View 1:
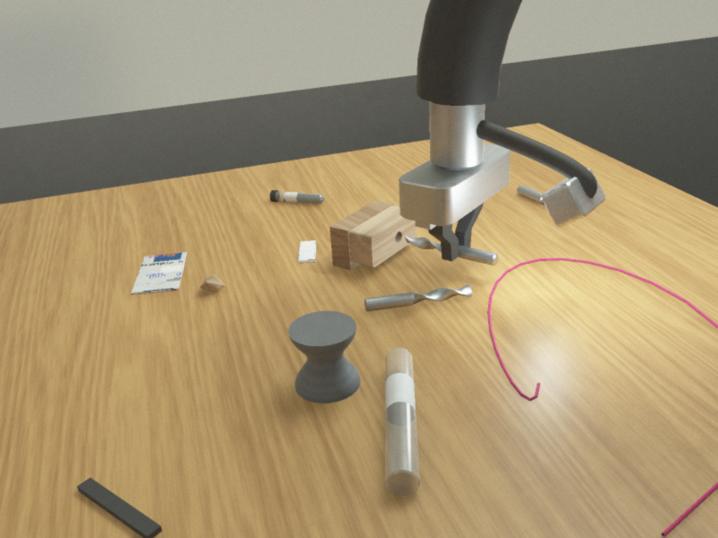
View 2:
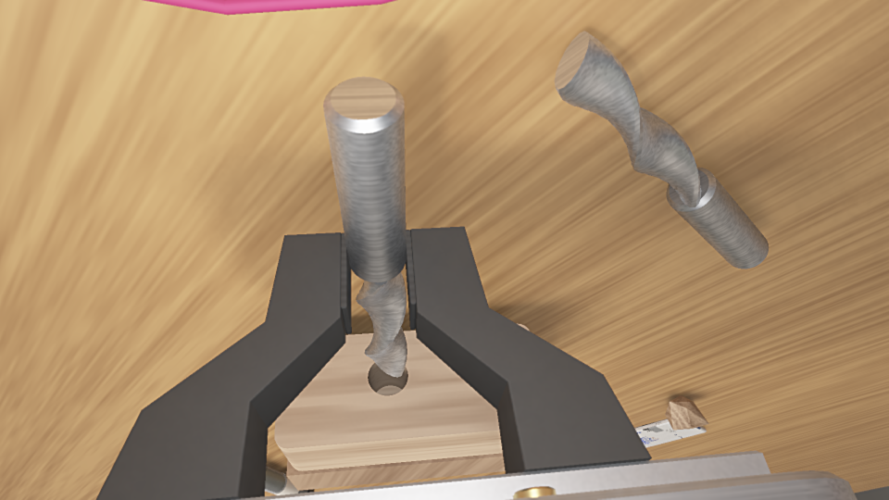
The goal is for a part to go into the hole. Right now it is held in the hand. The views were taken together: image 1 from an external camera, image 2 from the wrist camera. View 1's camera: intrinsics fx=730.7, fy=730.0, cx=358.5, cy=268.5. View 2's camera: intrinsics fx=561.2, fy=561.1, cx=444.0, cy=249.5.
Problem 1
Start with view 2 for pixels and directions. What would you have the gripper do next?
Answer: It's lined up and straight, so slide it straight in.
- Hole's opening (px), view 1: (398, 237)
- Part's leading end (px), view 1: (407, 239)
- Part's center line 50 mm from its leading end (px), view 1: (458, 251)
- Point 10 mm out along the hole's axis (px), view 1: (408, 239)
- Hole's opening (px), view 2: (388, 376)
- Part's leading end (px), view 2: (386, 362)
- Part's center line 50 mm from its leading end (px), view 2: (377, 251)
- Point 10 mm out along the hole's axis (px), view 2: (386, 361)
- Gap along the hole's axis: 9 mm
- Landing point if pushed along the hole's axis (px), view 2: (388, 376)
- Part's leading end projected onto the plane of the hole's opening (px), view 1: (398, 237)
